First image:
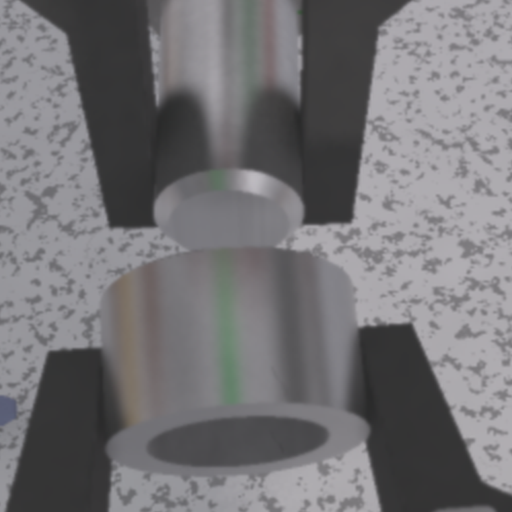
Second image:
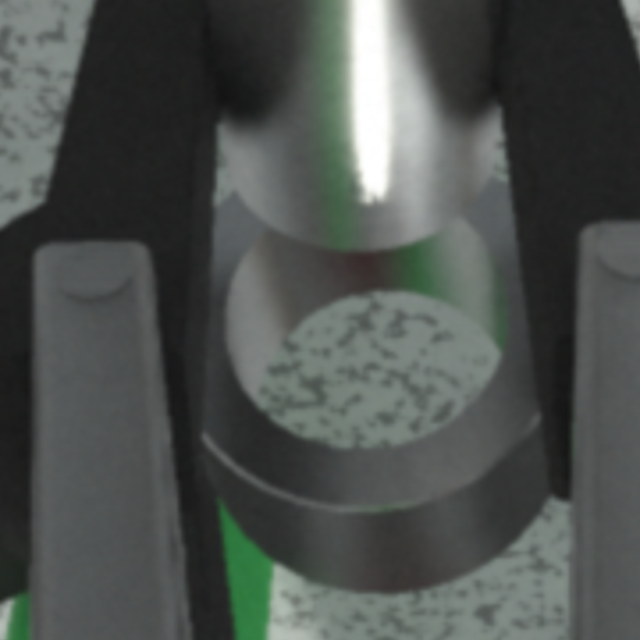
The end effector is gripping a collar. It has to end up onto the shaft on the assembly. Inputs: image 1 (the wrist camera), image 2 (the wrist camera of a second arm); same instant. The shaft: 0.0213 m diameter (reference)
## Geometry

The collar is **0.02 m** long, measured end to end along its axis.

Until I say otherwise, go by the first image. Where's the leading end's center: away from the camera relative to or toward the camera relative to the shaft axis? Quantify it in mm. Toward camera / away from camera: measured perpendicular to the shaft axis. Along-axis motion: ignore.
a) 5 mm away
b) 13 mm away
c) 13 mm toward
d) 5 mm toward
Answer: d
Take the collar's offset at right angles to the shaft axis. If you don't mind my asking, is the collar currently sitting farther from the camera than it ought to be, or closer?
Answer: closer
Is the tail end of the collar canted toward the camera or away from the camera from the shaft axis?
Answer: away
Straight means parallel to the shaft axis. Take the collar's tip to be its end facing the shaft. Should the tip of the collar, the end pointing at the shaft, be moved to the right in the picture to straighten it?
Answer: Yes
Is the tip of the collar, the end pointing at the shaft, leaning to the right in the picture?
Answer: No
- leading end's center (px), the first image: [226, 298]
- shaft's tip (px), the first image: [228, 225]
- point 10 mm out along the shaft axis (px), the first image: [228, 286]
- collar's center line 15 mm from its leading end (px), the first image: [235, 406]
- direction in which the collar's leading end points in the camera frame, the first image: [-0.07, -0.94, 0.34]
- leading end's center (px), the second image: [366, 313]
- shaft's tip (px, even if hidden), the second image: [360, 155]
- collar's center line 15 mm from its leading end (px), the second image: [380, 387]
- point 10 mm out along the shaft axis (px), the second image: [363, 230]
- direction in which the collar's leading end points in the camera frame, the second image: [-0.10, -0.58, -0.81]
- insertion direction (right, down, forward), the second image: [-0.03, -0.70, -0.71]
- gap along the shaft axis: 15 mm
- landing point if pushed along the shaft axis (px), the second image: [361, 203]
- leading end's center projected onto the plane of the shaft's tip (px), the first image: [226, 206]
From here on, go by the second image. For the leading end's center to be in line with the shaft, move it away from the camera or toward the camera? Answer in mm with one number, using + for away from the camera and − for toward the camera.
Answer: 5
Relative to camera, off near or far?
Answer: Near
